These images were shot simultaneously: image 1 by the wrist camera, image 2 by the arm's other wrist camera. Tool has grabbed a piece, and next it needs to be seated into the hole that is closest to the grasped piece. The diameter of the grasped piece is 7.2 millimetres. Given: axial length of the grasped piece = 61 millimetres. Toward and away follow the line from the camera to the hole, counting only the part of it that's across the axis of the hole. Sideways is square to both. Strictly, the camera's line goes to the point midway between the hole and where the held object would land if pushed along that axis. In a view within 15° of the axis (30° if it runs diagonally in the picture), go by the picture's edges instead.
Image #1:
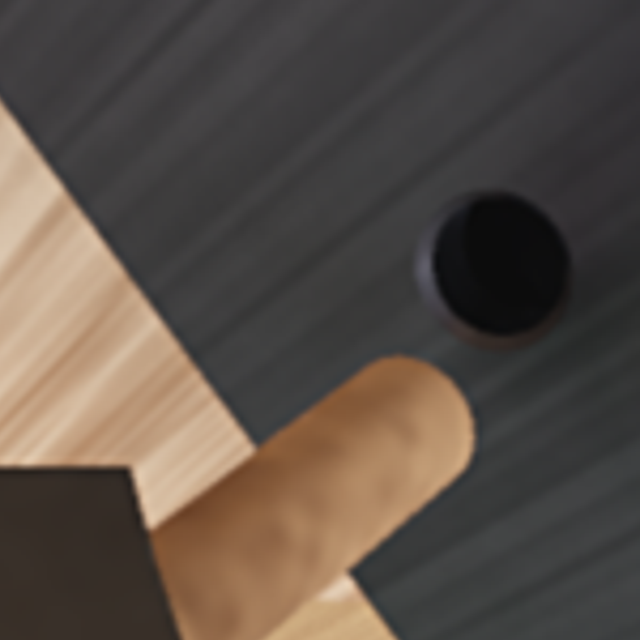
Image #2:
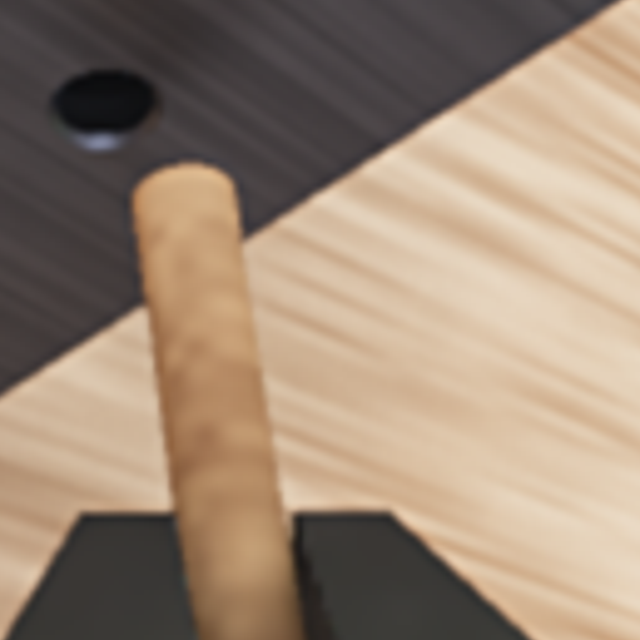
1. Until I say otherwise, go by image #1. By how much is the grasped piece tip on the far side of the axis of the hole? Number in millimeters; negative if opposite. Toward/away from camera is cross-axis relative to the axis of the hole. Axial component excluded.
4

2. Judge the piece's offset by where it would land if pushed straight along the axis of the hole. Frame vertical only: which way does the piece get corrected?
Toward the top

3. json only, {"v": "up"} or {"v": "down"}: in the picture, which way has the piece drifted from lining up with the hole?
{"v": "down"}

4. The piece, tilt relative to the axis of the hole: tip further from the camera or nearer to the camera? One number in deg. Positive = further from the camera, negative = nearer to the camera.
-5

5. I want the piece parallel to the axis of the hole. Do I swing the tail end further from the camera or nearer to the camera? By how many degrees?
Nearer, 5°
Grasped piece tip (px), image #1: (409, 423)
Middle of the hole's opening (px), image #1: (492, 272)
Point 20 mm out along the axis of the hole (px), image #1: (317, 419)
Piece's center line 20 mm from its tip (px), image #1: (185, 603)
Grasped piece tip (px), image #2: (183, 196)
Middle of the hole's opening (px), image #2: (105, 109)
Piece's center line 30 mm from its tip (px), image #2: (237, 578)
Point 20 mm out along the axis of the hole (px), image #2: (121, 324)
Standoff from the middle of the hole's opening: 9 mm
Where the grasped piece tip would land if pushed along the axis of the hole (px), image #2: (174, 109)
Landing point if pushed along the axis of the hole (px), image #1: (476, 362)
